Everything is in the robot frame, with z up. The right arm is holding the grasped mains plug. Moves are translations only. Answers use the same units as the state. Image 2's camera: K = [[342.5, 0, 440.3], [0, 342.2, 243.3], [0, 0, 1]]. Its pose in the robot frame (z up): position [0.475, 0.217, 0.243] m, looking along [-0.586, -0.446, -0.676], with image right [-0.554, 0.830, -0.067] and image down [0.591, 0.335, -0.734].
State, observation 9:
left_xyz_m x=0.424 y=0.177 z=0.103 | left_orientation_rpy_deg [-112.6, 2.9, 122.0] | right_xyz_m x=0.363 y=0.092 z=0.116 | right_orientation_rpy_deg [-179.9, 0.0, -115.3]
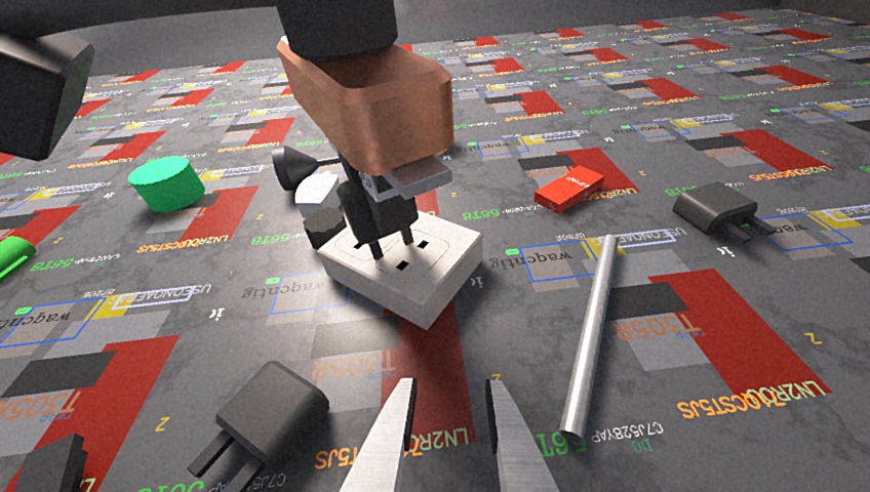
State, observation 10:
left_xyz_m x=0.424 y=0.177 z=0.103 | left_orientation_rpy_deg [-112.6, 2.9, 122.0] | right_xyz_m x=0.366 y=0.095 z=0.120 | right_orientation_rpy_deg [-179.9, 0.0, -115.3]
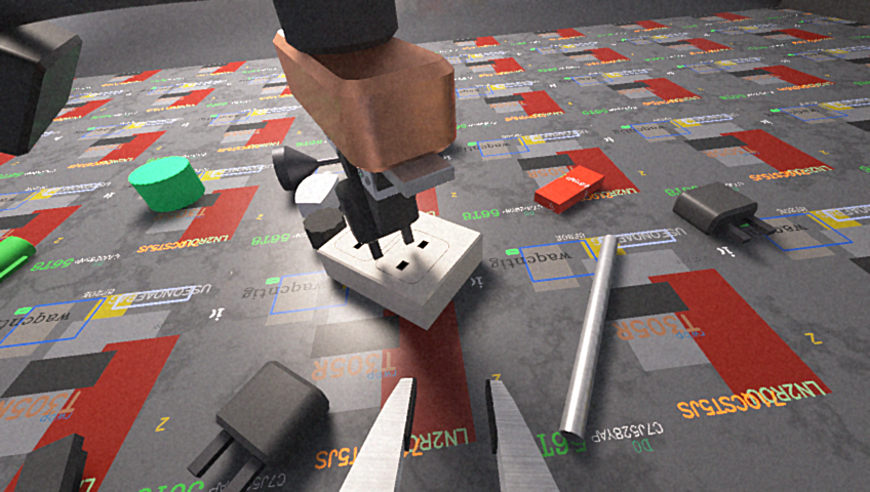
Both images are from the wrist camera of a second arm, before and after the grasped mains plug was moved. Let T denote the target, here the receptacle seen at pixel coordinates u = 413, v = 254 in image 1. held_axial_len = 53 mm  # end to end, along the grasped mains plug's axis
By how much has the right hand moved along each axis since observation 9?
x=0.003 y=0.003 z=0.004
